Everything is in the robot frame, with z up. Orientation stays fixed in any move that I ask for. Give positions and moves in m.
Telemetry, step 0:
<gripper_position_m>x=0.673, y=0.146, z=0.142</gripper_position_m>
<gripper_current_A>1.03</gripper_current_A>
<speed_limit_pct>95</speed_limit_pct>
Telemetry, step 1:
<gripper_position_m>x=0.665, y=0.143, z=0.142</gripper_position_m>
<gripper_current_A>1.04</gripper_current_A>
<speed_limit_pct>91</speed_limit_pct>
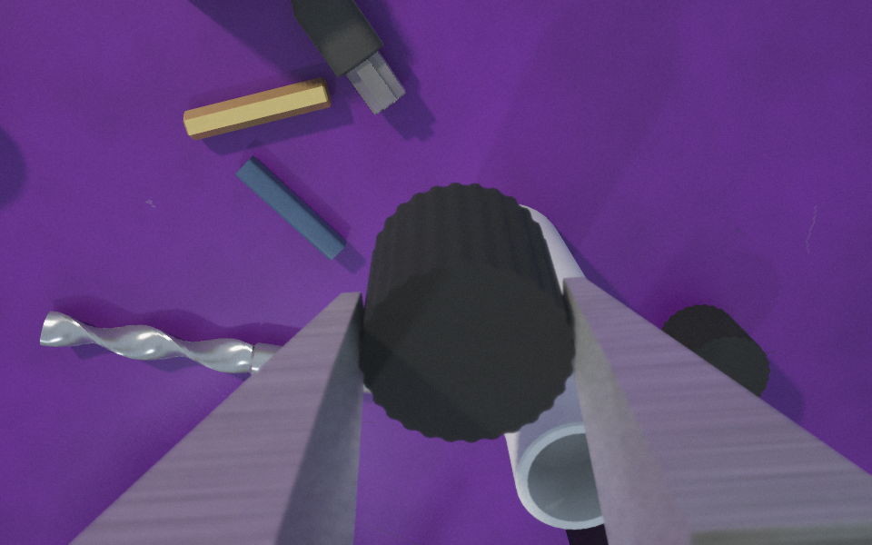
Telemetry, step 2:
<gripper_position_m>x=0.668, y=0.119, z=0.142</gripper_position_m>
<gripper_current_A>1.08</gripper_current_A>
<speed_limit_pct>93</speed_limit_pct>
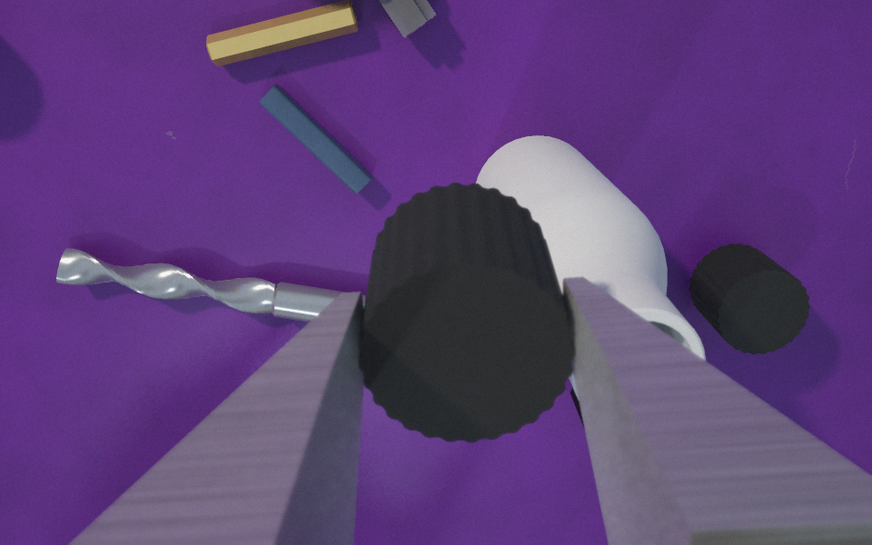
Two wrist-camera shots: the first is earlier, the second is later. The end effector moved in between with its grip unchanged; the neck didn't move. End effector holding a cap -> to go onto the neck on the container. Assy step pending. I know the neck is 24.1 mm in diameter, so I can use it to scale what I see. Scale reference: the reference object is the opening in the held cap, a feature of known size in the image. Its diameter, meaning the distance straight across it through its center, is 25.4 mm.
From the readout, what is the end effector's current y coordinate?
0.119 m

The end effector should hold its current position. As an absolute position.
x=0.668, y=0.119, z=0.142

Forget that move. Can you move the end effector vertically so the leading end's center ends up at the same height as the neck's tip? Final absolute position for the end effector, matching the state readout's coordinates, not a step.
x=0.668, y=0.119, z=0.140

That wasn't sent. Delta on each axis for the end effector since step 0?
x=-0.005, y=-0.027, z=0.000
